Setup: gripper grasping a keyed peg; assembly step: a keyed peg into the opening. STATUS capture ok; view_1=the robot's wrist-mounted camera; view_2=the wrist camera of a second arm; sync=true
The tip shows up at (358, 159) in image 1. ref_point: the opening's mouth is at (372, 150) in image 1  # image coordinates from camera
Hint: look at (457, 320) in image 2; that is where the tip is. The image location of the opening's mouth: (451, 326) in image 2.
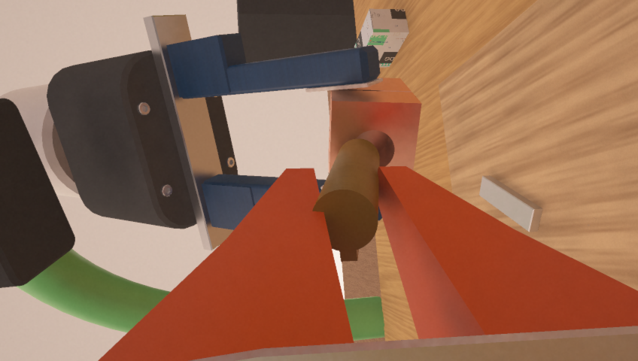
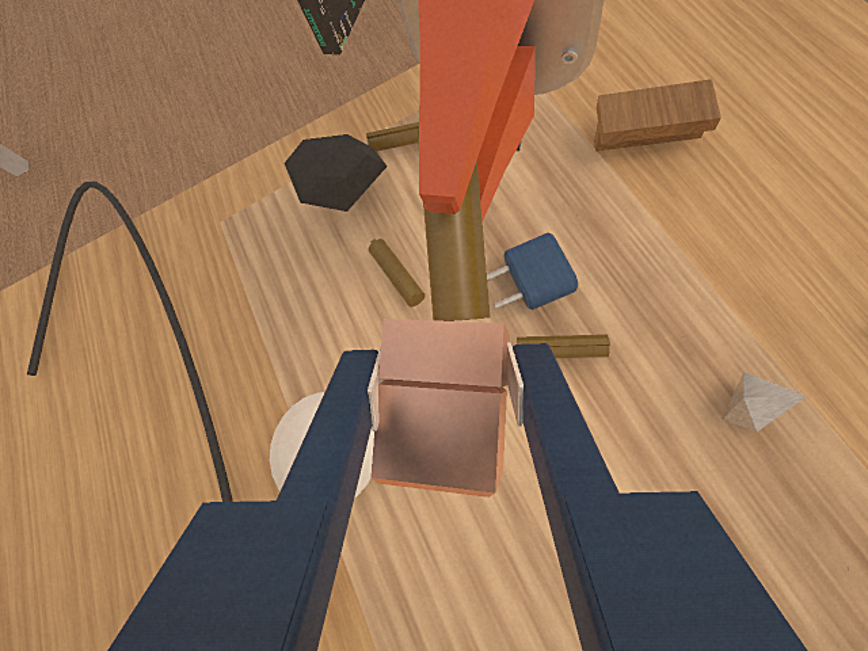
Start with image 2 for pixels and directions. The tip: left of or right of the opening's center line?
Right

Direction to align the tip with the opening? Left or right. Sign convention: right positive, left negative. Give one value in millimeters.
-1.5

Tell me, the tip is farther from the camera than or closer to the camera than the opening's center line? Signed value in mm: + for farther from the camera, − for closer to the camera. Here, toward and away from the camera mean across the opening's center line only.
-4.6

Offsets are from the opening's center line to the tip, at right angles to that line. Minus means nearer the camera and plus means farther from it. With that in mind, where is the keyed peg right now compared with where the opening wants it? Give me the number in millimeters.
-4.6 mm

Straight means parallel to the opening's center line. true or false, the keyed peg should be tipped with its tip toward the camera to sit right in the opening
true

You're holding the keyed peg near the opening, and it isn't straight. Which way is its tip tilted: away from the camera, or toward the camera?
away

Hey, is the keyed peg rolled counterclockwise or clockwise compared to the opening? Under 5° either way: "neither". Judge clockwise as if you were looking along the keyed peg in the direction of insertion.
Counterclockwise

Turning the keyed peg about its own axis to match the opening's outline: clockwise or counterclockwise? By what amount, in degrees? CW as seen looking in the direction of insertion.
10° clockwise

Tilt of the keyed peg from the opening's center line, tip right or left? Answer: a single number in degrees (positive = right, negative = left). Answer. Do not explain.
8

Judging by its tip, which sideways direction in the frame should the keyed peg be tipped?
Left

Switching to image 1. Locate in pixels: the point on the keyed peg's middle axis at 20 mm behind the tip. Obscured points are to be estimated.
(354, 177)

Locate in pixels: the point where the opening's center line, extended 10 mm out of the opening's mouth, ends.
(376, 163)

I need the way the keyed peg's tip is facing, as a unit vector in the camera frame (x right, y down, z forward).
[0.14, -0.29, 0.95]

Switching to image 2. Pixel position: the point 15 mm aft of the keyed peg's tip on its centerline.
(452, 262)

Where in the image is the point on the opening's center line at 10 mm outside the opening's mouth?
(453, 290)

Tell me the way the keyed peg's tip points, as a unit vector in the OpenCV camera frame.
[0.08, 1.00, 0.00]

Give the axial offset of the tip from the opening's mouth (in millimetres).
1.3

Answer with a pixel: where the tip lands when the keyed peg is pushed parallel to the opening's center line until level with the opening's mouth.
(457, 325)

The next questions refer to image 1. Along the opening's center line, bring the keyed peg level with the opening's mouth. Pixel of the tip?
(358, 157)
